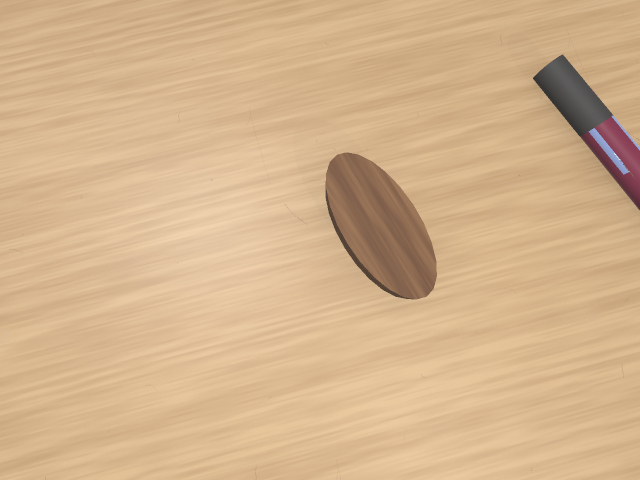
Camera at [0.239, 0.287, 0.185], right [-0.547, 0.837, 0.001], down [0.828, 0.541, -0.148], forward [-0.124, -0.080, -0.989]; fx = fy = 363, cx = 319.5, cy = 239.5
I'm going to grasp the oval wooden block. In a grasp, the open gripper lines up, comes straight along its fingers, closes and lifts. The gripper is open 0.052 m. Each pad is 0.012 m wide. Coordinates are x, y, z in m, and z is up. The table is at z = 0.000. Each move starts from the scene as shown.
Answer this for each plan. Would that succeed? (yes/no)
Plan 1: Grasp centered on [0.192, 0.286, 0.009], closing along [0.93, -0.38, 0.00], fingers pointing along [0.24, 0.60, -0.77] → yes
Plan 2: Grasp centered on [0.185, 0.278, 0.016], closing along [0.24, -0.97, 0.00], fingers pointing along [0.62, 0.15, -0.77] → no
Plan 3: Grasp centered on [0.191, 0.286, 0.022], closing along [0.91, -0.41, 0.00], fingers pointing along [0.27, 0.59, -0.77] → no
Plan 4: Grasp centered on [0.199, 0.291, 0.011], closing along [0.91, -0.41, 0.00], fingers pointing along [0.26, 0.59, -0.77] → yes
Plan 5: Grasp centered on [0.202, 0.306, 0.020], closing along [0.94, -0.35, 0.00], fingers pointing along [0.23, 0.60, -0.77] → yes
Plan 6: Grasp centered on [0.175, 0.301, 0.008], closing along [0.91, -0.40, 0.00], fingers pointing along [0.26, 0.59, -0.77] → no
